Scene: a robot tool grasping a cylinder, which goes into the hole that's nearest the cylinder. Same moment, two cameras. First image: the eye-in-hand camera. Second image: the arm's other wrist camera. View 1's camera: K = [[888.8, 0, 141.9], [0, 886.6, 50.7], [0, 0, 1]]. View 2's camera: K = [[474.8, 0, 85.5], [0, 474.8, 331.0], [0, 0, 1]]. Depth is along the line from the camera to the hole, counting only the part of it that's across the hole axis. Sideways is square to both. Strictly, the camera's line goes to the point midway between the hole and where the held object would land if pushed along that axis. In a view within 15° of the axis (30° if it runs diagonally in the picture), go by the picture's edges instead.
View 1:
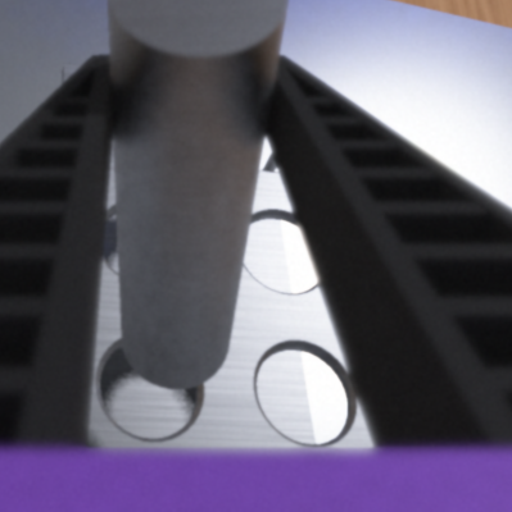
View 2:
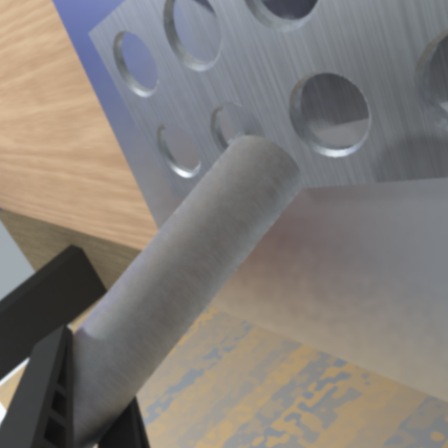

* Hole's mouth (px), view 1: [150, 384]
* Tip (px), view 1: [175, 335]
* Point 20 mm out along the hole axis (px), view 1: [166, 354]
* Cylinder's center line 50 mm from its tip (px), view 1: [182, 231]
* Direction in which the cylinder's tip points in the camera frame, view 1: [0.00, 0.67, 0.74]
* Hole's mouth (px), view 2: [327, 116]
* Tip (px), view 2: [264, 168]
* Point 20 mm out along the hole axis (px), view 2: [287, 149]
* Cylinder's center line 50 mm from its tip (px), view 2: [170, 283]
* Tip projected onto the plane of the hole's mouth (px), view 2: [326, 116]
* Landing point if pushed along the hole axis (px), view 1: [150, 383]
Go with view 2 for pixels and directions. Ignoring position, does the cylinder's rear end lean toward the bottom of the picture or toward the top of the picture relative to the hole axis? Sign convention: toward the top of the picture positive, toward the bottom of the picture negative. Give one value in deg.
-10
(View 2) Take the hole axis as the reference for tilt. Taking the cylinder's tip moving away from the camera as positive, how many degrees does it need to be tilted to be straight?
5°
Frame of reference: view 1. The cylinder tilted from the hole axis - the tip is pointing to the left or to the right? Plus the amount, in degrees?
Right, 10°
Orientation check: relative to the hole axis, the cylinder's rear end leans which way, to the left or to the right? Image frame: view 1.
Left
